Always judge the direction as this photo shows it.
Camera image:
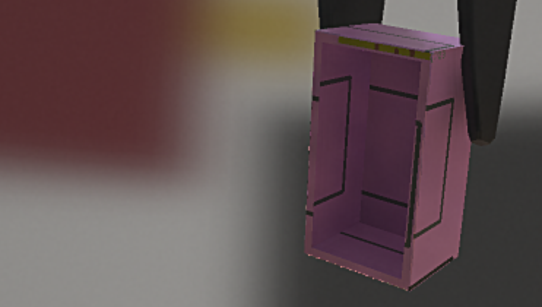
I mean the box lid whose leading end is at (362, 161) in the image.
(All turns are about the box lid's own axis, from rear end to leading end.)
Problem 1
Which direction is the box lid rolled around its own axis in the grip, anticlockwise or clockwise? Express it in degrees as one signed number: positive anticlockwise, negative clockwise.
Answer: -25
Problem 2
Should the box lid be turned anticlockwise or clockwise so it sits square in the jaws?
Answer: anticlockwise
